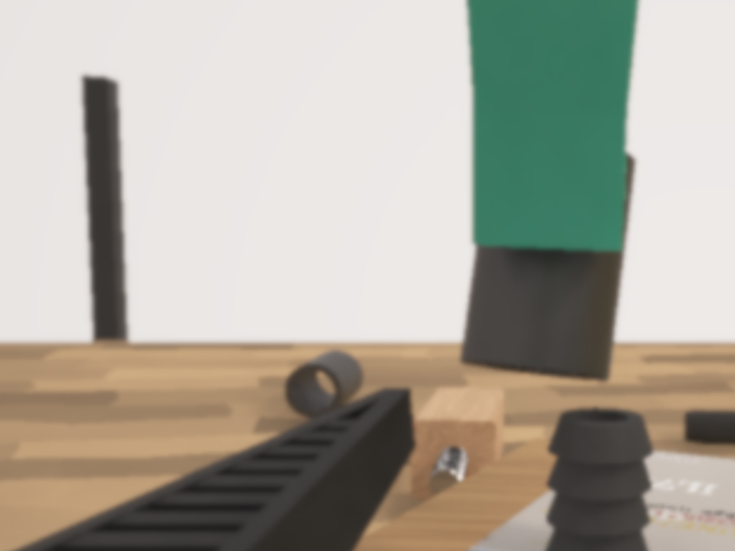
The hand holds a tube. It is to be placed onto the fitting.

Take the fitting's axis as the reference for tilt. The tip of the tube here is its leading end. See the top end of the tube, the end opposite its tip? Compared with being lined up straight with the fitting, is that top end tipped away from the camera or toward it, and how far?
Away from the camera, 13 degrees.
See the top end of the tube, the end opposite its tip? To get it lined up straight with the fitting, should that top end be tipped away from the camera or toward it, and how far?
Toward the camera, 13 degrees.
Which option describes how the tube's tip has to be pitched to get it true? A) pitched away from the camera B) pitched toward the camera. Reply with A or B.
A
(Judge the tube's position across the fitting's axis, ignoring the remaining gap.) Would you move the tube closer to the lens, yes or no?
Yes
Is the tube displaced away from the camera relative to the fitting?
Yes
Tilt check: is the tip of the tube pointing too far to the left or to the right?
left
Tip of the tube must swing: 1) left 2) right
2
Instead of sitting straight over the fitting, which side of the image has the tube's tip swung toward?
Left
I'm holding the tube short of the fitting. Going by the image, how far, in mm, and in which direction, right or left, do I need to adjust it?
8.7 mm, right
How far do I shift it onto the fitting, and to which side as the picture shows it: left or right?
8.7 mm to the right
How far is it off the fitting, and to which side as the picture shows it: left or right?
8.7 mm to the left
